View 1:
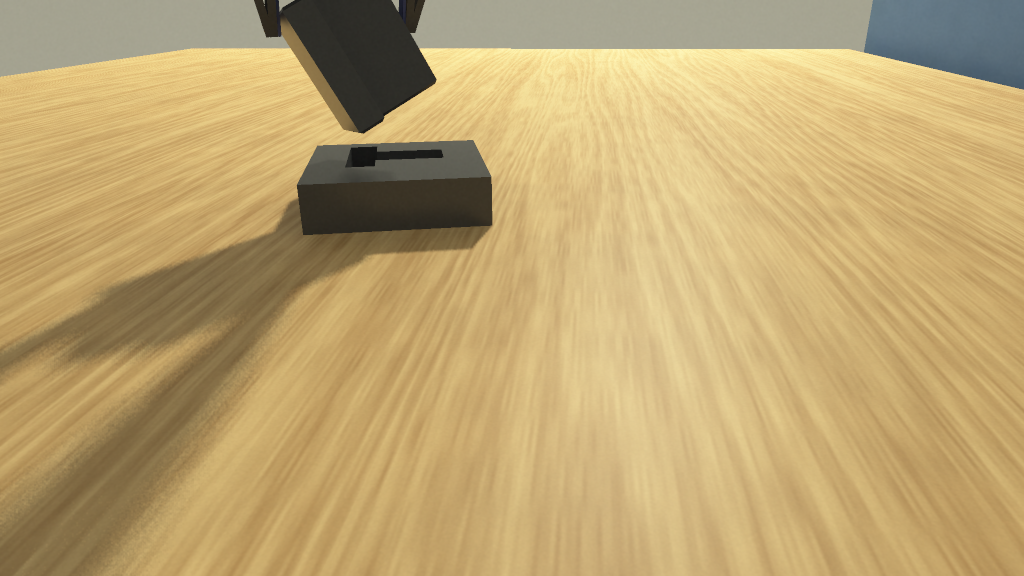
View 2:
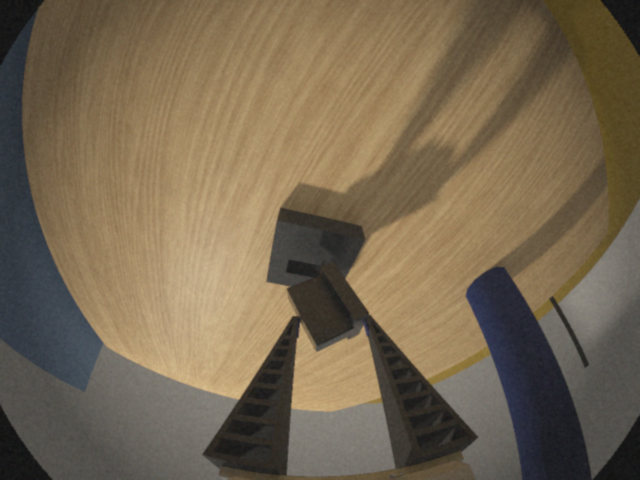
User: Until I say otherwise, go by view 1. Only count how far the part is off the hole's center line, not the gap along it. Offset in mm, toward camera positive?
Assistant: 5.5 mm
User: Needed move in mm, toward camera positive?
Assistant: -5.5 mm
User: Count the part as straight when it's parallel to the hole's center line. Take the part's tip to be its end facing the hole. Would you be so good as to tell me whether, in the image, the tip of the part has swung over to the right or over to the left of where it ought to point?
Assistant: It has swung 28° over to the right.
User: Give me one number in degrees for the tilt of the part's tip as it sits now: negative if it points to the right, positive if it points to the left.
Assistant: -28°
